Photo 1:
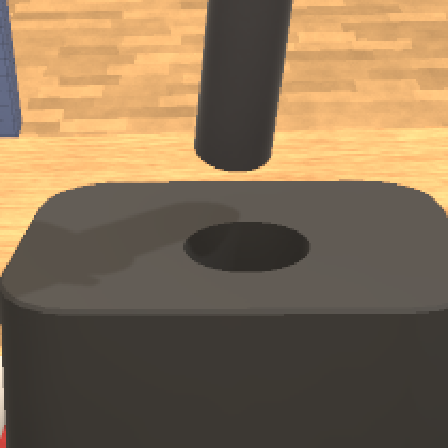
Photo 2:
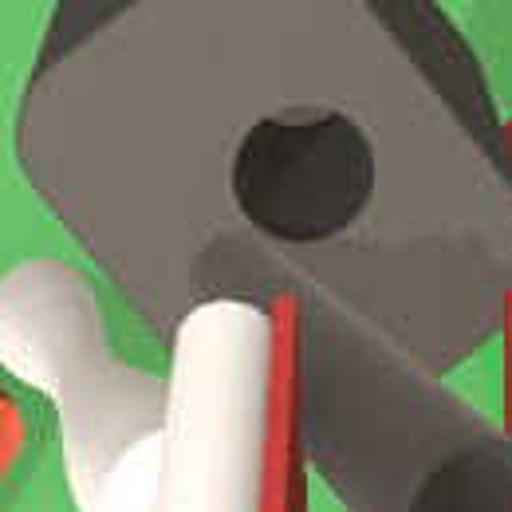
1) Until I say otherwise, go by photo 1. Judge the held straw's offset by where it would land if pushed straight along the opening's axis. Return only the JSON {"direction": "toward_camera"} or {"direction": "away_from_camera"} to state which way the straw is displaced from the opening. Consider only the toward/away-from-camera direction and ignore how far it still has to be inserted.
{"direction": "away_from_camera"}

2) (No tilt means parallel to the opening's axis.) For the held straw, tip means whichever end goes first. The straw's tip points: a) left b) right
a

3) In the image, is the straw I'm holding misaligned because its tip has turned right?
No

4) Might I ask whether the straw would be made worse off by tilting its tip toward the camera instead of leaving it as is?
No

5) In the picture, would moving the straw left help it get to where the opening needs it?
No

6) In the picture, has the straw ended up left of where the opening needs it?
Yes
